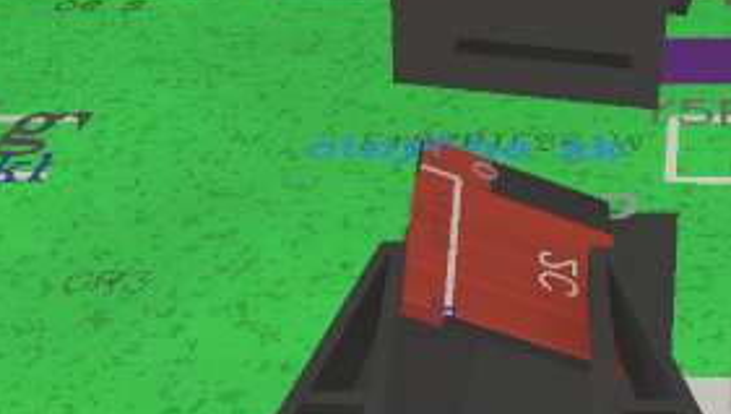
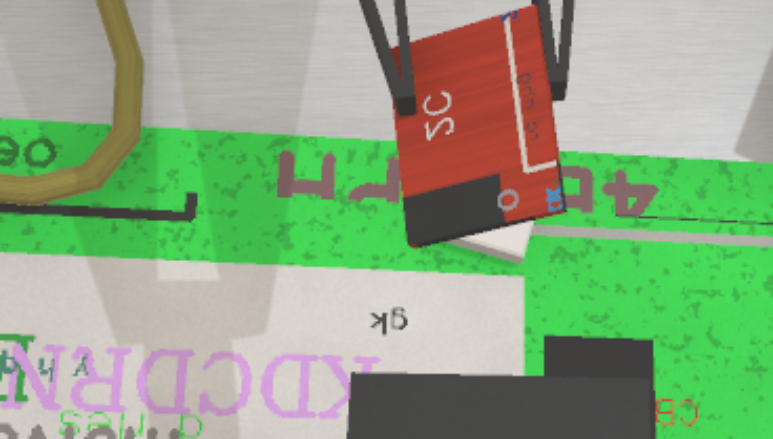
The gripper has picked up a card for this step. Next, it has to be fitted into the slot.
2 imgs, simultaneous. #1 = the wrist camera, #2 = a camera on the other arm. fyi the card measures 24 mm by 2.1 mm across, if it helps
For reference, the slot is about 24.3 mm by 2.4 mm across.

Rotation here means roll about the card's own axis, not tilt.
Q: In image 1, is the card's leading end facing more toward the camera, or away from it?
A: away
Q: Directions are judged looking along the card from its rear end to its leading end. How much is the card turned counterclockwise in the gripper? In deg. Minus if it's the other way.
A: -20.5
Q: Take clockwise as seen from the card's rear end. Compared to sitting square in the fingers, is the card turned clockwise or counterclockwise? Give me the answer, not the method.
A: clockwise
